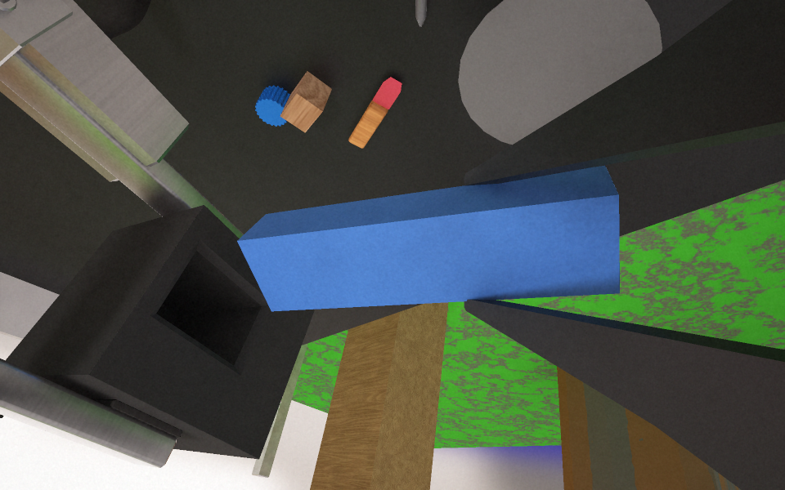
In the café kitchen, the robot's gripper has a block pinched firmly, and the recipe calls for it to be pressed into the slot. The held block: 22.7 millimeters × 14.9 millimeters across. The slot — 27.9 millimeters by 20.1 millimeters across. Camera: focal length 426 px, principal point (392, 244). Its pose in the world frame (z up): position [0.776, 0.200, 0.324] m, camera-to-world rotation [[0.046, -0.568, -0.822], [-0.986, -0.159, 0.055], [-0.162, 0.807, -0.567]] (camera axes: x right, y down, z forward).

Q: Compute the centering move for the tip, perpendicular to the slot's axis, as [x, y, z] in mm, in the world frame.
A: [-0.8, -0.4, 12.9]

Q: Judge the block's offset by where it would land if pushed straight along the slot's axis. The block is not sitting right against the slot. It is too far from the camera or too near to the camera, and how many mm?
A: Too far from the camera, by 7.0 mm.

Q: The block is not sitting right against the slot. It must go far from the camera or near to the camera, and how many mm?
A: Near to the camera, by 7.0 mm.

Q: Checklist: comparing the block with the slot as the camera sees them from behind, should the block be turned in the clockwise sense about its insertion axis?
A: No

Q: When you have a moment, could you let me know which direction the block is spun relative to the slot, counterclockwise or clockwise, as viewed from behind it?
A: Clockwise

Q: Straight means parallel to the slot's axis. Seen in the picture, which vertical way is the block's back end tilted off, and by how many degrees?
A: Down, 3.1°

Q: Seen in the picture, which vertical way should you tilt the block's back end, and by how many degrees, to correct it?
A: Up, 3.1°

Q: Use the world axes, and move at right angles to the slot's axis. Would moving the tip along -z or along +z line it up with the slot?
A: +z

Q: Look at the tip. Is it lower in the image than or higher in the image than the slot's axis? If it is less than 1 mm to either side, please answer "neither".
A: higher

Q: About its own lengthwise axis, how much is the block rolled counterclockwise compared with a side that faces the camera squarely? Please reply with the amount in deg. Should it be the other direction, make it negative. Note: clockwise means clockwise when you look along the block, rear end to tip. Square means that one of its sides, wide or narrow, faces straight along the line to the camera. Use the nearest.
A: 29.9

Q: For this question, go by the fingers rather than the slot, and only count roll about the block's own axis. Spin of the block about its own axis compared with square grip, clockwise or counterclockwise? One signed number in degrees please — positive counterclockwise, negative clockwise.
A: 30.7

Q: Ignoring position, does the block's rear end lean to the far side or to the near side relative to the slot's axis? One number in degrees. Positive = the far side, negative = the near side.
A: 8.3

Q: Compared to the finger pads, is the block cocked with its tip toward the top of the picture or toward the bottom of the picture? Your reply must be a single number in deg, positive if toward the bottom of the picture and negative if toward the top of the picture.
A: 5.6

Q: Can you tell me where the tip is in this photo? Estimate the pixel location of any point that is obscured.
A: (268, 262)

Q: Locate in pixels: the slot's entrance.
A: (220, 308)

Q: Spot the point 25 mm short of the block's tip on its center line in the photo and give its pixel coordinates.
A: (349, 254)

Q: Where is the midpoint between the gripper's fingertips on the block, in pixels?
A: (470, 242)

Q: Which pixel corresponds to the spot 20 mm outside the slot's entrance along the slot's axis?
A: (274, 302)

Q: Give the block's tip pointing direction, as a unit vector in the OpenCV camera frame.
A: [-0.94, 0.10, 0.34]

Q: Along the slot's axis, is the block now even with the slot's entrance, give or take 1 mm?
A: no

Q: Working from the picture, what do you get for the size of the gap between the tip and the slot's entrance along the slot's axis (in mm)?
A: 12.9 mm

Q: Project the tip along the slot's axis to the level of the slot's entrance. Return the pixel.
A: (235, 268)
